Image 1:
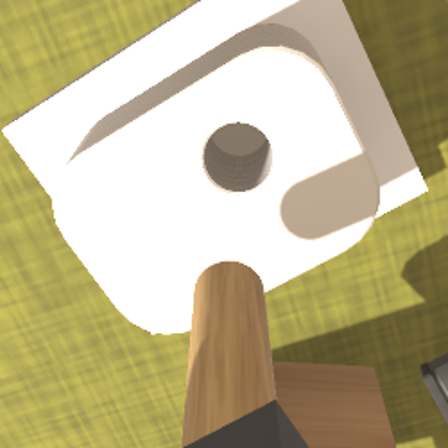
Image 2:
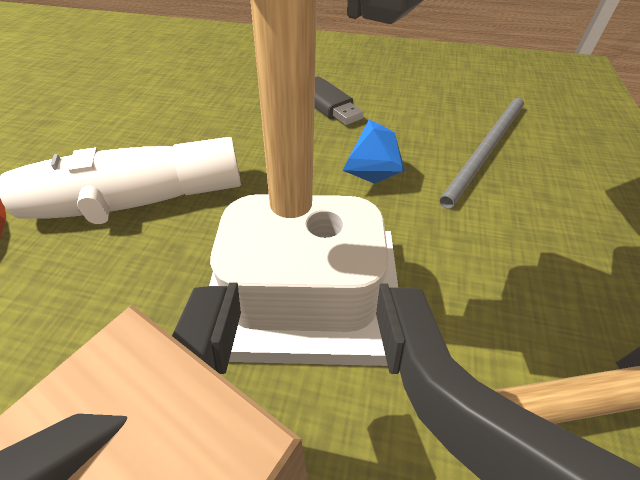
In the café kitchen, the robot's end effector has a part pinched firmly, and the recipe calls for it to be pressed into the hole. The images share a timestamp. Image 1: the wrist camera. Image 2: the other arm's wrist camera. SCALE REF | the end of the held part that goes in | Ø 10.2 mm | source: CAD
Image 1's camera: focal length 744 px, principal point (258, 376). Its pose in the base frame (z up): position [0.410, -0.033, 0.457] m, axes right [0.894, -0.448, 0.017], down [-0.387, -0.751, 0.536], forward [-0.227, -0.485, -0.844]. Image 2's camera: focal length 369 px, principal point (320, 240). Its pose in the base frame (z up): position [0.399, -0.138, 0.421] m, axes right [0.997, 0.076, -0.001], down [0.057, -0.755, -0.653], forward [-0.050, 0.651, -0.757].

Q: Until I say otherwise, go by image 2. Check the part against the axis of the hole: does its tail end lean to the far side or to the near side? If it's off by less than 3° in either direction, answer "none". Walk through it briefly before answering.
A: If it were straight, the part would be seen about 47° from end-on
It's seen about 47° from end-on
Its tail end leans 47 - 47 = 0°
Answer: none

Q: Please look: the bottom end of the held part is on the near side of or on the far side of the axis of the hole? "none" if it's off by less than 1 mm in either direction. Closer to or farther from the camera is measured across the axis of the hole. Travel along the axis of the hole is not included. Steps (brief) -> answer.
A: Image 2: leading end at (291, 203), hole at (325, 223)
Image 1: leading end at (229, 293), hole at (238, 158)
Let g be the gap along the axis, d the offset away from image 2's camera, and s the offset to the right in image 2
s ≈ -8.9 mm
In image 2 it looks 4.7 mm out along the axis: 0.69 g + 0.73 d + 0.04 s = 4.7
In image 1 it looks 18.8 mm out along the axis: 0.28 g - 0.79 d - 0.55 s = 18.8
Solving: g = 18.9 mm, d = -10.9 mm
Answer: near side

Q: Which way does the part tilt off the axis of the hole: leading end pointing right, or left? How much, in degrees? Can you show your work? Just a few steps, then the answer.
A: Leading end at (291, 203)
30 mm back along its center line: (286, 80)
If it were straight, that would be at (280, 80)
The difference has a component of 5.7 px right
At about 5.59 px/mm, that's 5.7 / 5.59 = 1.0 mm
Its tail end leans asin(1.0 / 30) = 2° that way, so its leading end points left
Answer: 2° left
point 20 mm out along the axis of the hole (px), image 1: (237, 201)
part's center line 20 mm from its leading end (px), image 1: (230, 362)
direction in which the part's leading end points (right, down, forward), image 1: [-0.04, -0.51, 0.86]
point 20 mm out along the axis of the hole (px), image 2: (325, 170)
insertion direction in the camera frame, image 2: [0.00, 0.65, 0.76]
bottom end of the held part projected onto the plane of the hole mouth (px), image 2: (295, 252)
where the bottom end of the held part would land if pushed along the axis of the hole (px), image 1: (231, 243)
